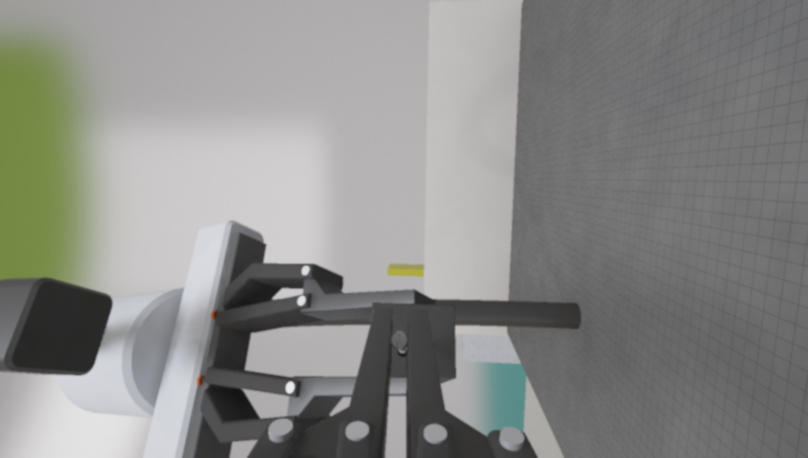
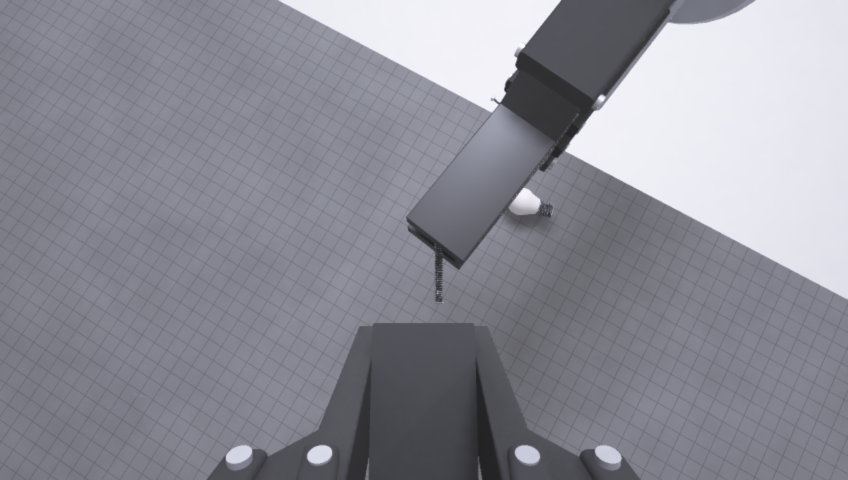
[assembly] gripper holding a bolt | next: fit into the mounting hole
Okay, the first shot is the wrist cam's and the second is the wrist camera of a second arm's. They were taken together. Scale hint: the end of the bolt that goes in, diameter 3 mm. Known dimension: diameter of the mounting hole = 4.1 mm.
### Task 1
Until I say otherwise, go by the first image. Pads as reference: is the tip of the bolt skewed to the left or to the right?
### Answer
Right
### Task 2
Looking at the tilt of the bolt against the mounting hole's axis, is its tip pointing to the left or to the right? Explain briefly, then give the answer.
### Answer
Tip at [403, 349]
20 mm back along its center line: [400, 342]
If it were straight, that would be at [403, 342]
The difference has a component of 3.5 px to the left
At about 2.96 px/mm, that's 3.5 / 2.96 = 1.2 mm
Its tail end leans asin(1.2 / 20) = 3° that way, so its tip points to the right
Answer: Right
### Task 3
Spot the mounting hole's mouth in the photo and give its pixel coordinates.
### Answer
[403, 351]
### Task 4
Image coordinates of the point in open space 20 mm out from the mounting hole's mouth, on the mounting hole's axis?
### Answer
[403, 344]
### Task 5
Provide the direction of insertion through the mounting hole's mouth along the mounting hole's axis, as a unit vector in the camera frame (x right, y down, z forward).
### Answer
[-0.01, 0.39, 0.92]
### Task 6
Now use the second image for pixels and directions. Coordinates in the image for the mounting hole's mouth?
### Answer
[439, 324]
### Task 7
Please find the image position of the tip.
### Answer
[438, 303]
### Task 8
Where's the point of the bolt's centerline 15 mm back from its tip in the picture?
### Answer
[438, 255]
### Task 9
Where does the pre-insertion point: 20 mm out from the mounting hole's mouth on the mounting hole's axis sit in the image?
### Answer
[438, 261]
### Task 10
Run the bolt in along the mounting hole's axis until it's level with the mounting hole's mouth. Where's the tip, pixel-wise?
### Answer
[439, 324]
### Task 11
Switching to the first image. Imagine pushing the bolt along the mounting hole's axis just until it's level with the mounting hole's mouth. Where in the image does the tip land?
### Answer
[402, 351]
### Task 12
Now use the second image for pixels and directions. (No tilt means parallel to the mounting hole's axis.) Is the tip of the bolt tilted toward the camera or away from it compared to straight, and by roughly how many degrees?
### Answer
Away from the camera, 3°
